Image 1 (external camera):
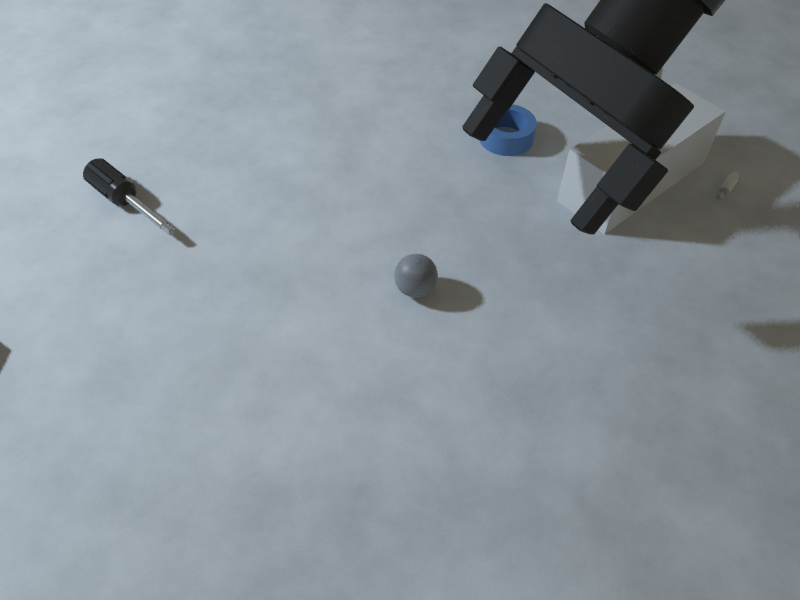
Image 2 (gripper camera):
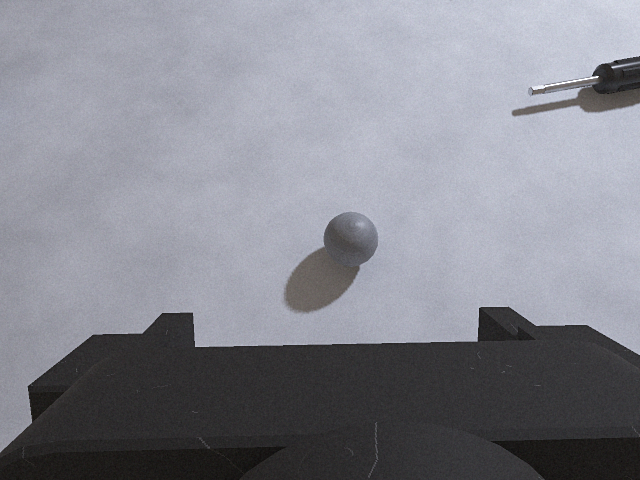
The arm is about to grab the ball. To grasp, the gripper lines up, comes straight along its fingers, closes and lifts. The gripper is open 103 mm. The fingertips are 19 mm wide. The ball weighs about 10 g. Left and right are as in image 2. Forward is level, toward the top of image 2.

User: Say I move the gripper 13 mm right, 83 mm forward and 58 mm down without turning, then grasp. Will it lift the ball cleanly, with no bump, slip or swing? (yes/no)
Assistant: yes

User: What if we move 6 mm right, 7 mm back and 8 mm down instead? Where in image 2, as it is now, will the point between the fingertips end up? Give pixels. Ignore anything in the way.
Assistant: (351, 356)

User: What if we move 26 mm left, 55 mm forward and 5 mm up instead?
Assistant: (272, 201)
